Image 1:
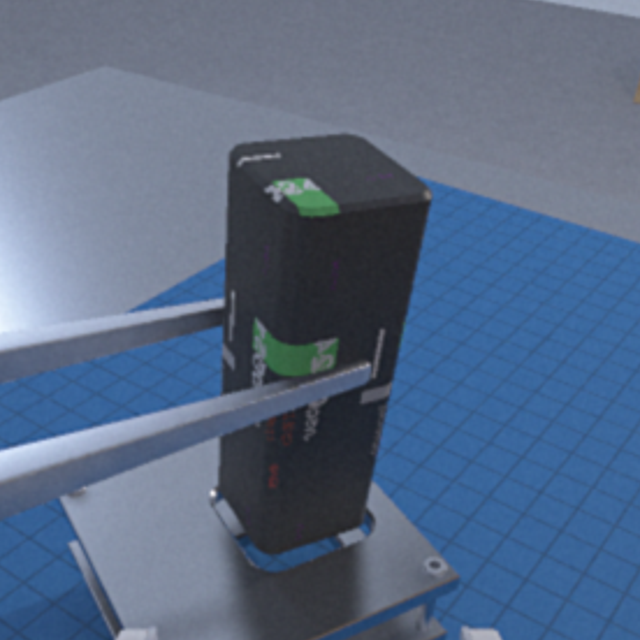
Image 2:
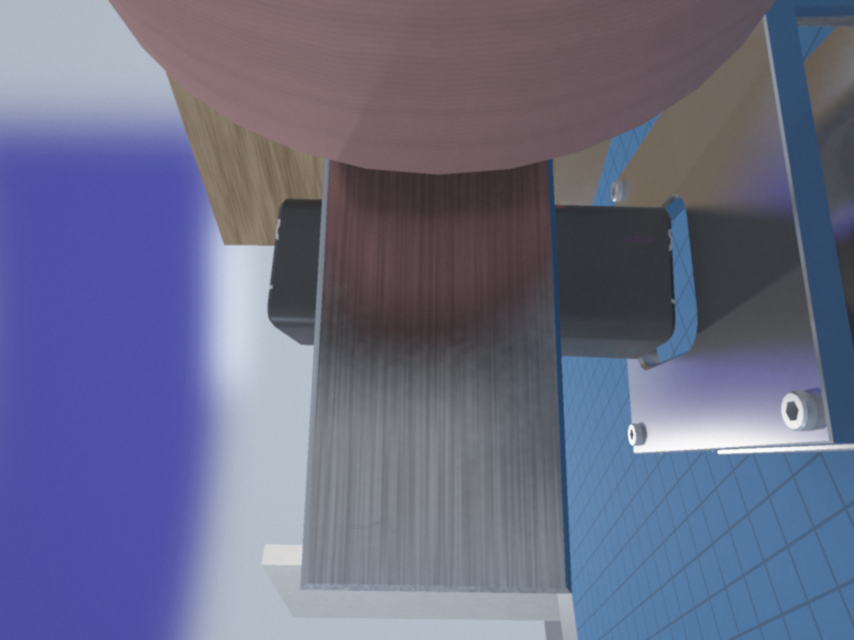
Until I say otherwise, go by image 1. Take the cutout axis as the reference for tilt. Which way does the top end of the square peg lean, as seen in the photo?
Right
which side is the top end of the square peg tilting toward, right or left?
right
